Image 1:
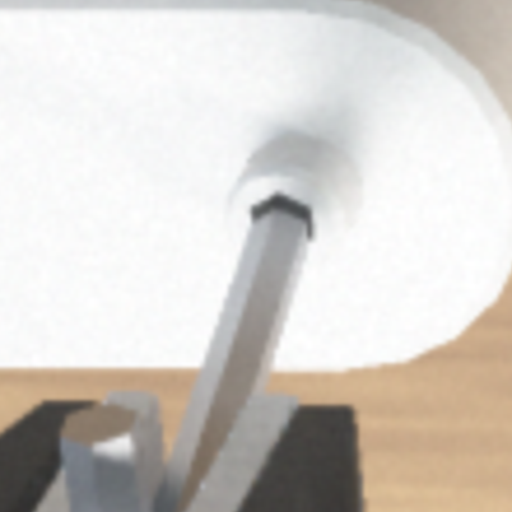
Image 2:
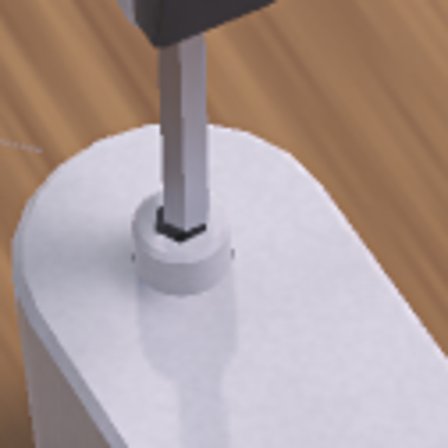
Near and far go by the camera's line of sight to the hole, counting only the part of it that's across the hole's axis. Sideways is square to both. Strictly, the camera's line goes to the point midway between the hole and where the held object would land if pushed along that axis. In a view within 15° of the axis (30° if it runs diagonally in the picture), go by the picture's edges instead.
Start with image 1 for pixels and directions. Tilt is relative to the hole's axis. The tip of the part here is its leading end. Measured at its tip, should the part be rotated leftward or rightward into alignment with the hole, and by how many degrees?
Rightward, 7.2°
